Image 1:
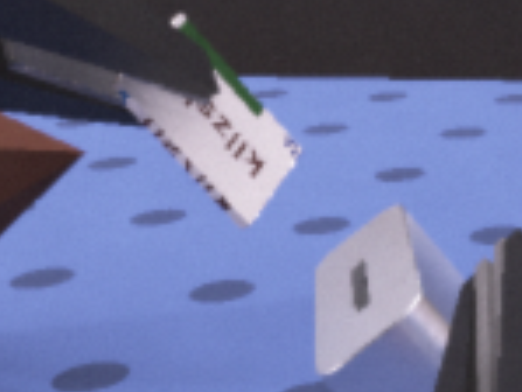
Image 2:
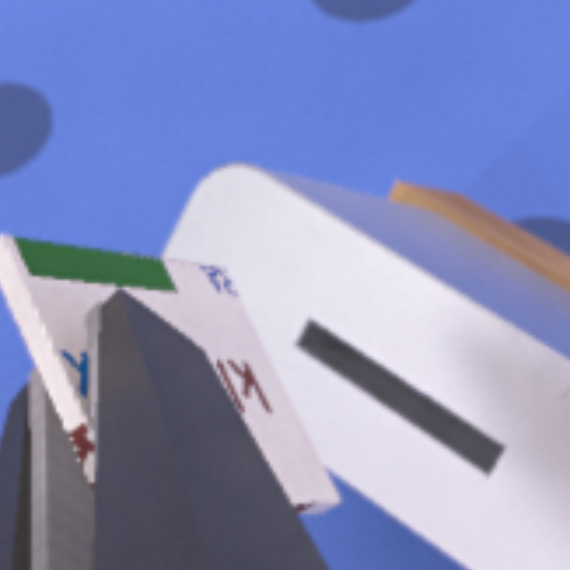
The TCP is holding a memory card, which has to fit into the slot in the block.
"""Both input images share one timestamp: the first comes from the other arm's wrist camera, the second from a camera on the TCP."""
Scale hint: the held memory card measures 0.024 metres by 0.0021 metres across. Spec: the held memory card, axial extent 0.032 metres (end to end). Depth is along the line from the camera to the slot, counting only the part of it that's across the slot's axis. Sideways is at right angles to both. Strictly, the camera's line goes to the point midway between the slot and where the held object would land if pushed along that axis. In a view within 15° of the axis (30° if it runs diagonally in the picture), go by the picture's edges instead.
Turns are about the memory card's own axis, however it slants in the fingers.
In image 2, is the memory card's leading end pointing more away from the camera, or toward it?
Away

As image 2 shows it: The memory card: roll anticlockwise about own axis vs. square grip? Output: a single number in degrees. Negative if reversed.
-12

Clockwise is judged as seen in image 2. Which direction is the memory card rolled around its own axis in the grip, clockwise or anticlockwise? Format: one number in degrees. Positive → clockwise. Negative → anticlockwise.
12
